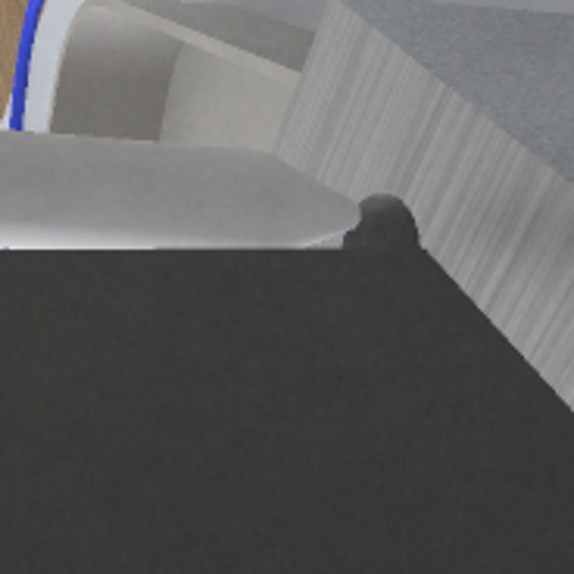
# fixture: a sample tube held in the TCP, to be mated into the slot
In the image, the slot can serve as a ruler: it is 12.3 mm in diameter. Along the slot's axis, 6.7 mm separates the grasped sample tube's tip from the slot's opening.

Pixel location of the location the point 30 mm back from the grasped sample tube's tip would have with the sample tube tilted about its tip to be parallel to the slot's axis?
[38, 192]
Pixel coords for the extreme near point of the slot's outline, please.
[420, 258]
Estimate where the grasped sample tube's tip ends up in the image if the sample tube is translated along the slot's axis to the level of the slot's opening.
[419, 219]
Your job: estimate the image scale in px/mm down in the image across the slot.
10.1
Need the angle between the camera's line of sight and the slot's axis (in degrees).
57°
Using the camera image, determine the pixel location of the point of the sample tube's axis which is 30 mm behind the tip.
[43, 191]
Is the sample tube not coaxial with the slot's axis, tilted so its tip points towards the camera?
No
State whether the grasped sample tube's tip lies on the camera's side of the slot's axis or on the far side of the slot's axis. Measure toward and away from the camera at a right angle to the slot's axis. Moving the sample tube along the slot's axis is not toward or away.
Camera's side
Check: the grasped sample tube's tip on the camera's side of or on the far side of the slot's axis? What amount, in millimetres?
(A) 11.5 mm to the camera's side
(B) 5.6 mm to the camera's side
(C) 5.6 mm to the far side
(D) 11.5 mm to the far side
B
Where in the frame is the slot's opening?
[379, 254]
